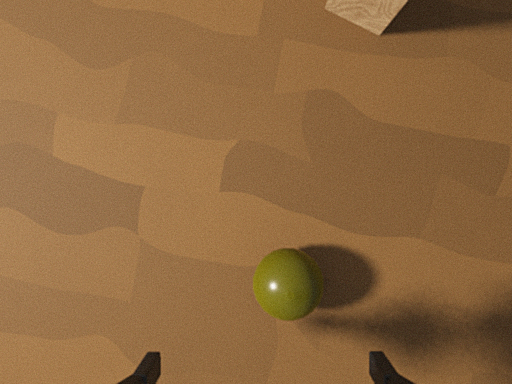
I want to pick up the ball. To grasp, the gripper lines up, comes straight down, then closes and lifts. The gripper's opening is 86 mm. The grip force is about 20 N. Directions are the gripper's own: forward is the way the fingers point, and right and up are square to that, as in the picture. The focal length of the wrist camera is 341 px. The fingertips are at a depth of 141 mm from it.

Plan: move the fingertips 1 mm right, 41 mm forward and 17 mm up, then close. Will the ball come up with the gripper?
Yes

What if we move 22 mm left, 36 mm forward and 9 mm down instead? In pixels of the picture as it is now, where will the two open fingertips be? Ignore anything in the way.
[139, 342] and [303, 342]
